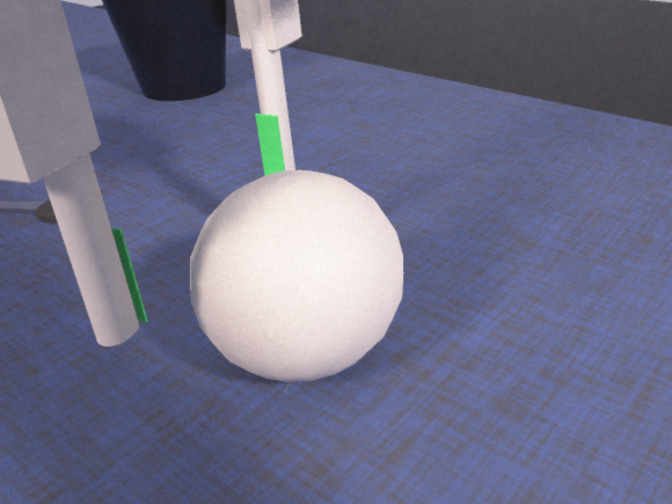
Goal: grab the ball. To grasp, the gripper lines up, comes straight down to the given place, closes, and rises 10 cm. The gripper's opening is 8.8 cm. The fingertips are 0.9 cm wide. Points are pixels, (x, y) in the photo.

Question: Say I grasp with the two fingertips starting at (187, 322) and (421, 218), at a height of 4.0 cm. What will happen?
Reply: It's held firmly, and lifts cleanly.
